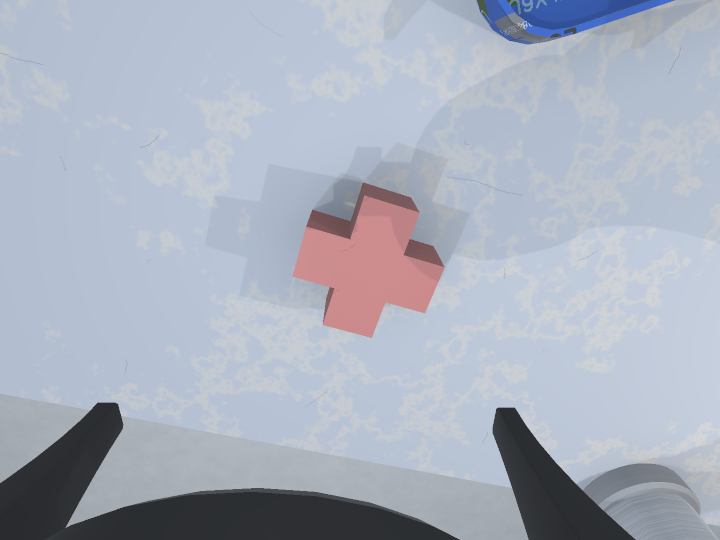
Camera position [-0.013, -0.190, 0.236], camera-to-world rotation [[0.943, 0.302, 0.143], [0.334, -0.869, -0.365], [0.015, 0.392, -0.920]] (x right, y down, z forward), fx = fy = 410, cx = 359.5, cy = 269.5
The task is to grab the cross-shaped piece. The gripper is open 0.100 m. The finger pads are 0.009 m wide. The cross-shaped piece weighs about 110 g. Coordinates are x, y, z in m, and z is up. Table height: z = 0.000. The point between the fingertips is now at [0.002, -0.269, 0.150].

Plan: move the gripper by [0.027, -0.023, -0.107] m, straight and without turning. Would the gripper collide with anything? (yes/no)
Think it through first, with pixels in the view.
Path of the gripper's tip: [309, 416] to [365, 317]
Height above the table: 0.150 m to 0.043 m
Nothing is in the way.
Answer: no
